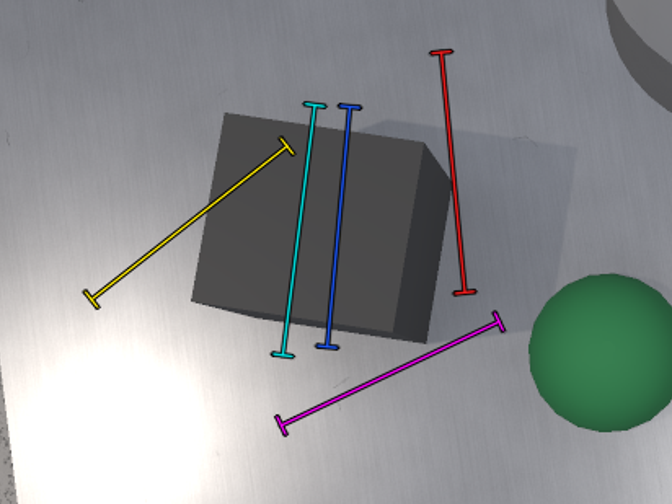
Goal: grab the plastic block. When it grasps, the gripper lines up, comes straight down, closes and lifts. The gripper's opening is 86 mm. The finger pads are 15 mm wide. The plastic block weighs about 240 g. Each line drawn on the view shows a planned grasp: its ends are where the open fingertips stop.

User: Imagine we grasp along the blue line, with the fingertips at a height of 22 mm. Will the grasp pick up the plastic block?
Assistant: Yes
